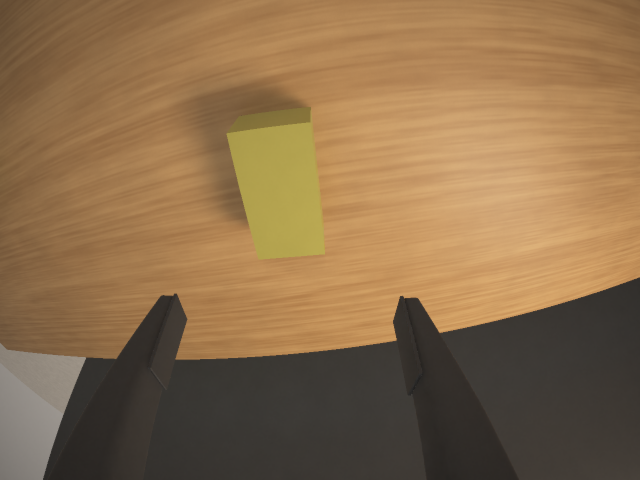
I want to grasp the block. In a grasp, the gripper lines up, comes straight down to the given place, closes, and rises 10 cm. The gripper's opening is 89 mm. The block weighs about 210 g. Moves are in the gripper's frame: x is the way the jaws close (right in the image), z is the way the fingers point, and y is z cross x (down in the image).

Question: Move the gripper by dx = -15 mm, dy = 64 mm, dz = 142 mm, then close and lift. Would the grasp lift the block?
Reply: Yes.

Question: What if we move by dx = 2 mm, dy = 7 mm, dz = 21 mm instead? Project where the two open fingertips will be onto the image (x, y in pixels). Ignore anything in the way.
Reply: (203, 282) and (390, 283)

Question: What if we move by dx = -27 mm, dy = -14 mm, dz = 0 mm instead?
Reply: (117, 281) and (330, 287)

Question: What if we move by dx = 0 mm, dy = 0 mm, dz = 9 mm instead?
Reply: (187, 291) and (392, 293)

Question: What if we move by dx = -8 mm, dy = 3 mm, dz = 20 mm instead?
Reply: (181, 278) and (370, 280)
